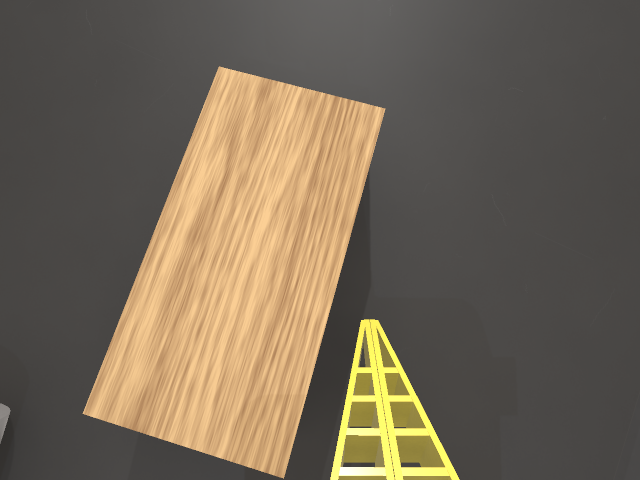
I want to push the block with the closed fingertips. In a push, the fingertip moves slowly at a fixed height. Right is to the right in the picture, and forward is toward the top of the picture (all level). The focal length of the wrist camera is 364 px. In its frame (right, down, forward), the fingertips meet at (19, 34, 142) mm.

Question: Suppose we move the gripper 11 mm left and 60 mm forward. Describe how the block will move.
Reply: It slides, and turns counterclockwise by about 5° (seen from above).
